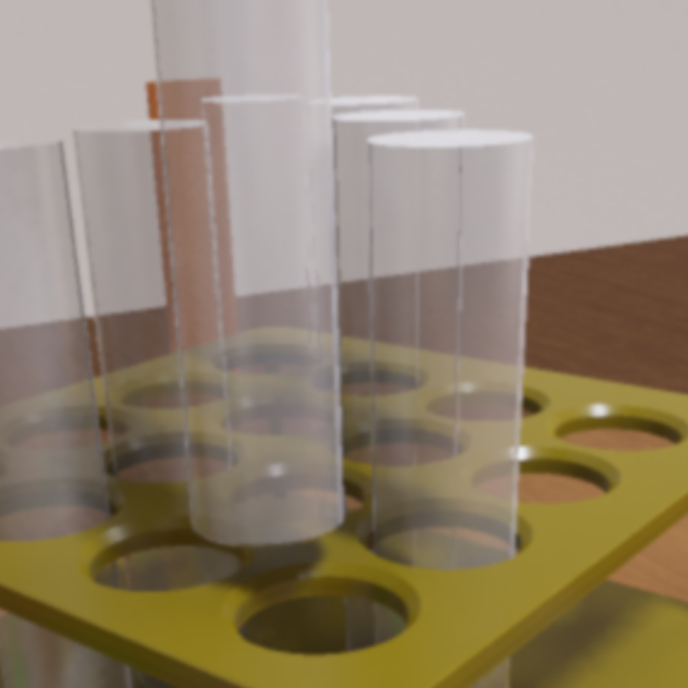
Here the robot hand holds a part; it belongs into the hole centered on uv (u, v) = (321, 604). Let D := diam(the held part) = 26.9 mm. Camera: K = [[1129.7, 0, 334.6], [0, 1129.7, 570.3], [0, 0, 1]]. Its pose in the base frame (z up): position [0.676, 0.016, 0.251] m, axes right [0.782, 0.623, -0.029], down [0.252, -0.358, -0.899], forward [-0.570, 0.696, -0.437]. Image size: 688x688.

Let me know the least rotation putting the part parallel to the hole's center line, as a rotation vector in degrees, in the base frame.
[4, 4, 0]
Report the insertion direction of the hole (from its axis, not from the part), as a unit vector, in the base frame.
[0.00, 0.00, -1.00]
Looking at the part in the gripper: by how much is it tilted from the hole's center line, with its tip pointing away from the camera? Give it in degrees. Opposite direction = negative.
-6
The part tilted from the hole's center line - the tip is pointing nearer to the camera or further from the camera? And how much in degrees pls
nearer, 6 degrees
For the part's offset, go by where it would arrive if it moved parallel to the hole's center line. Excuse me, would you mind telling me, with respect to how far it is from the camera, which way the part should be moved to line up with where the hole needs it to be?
Nearer the camera
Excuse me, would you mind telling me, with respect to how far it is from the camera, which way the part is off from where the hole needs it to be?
Too far from the camera
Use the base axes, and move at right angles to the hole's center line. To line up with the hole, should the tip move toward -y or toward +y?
-y
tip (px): (268, 525)
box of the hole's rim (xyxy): [233, 566, 409, 648]
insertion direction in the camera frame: [0.03, 0.90, 0.44]
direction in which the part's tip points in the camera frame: [0.03, 0.94, 0.35]
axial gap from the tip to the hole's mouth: 7.4 mm
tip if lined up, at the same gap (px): (319, 564)
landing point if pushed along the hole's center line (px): (270, 562)
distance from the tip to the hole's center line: 19.4 mm
